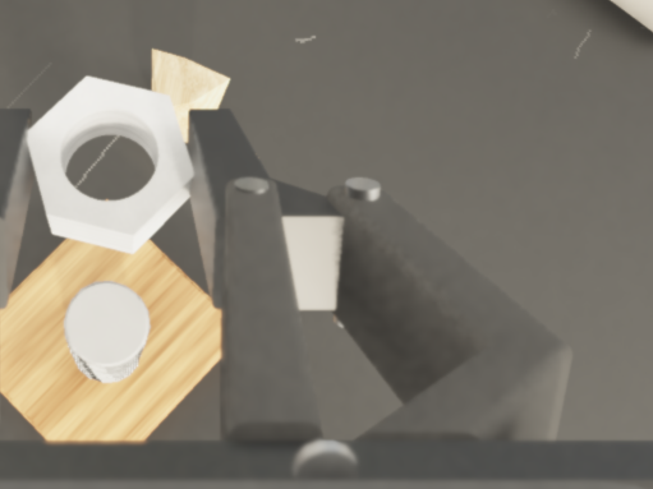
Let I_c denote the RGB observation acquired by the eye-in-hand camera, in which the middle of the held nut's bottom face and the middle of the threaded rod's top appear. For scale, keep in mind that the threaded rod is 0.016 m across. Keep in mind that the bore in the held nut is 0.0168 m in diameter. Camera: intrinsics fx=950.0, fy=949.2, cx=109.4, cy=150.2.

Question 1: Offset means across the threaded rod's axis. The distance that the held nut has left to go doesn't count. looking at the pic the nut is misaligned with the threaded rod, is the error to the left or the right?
to the right

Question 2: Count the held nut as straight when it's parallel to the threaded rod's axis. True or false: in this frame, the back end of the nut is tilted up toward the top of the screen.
True

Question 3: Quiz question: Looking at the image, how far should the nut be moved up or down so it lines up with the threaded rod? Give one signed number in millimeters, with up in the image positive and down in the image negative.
-25.6 mm
